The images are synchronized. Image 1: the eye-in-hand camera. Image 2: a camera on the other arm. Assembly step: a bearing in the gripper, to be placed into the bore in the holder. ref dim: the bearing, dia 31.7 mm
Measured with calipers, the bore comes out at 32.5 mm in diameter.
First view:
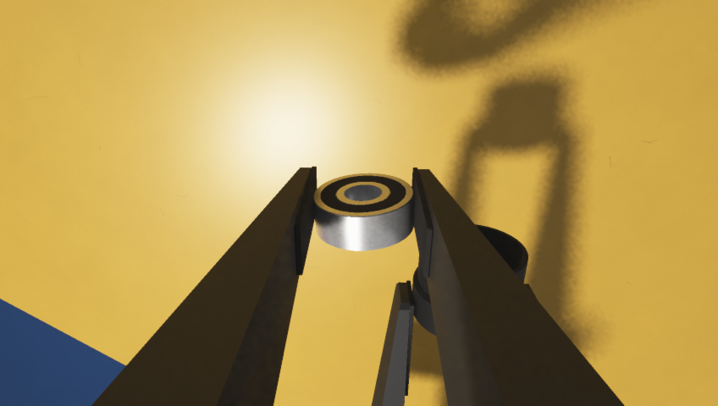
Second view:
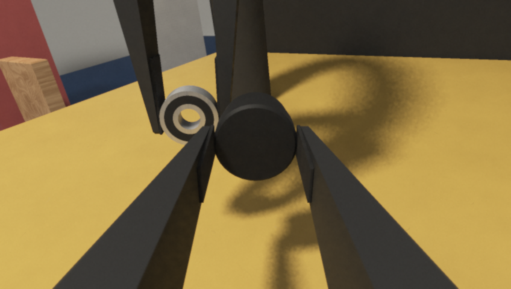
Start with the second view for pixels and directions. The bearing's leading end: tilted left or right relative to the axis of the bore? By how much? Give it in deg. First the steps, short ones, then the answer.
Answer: Leading end at x=189, y=119
10 mm back along its center line: x=191, y=113
If it were straight, that would be at x=192, y=113
The difference has a component of 1.2 px left
At about 1.78 px/mm, that's 1.2 / 1.78 = 0.7 mm
Its back end leans asin(0.7 / 10) = 4° that way, so its leading end points right
So: 4° right
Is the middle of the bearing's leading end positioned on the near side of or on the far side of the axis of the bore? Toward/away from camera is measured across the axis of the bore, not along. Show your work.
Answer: The second view: leading end at x=189, y=119, bore at x=255, y=124
The first view: leading end at x=364, y=224, bore at x=473, y=248
Let g be the gap along the axis, d the offset away from the second view's camera, and s the offset to the right in the second view
s ≈ -34.6 mm
In the second view it looks 3.0 mm out along the axis: 0.36 g - 0.9 d - 0.26 s = 3.0
In the first view it looks 2.5 mm out along the axis: 0.87 g + 0.42 d + 0.26 s = 2.5
Solving: g = 8.4 mm, d = 10.0 mm
So: far side
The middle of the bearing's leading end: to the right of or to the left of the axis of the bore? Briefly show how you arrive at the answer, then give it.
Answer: Leading end at x=189, y=119, bore at x=255, y=124
Gap along the axis ≈ 8.4 mm
Pushed straight in, it lands at x=186, y=124
Its miss has a component of 66.9 px left
Scale that way ≈ 1.93 px/mm
Offset = 66.9 / 1.93 = 34.7 mm
So: left
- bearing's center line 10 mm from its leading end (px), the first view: x=363, y=196
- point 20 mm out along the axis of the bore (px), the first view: x=480, y=193
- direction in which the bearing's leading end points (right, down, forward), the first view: [0.06, 0.89, 0.45]
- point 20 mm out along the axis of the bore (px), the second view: x=255, y=112
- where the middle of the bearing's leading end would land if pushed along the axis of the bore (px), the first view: x=364, y=246
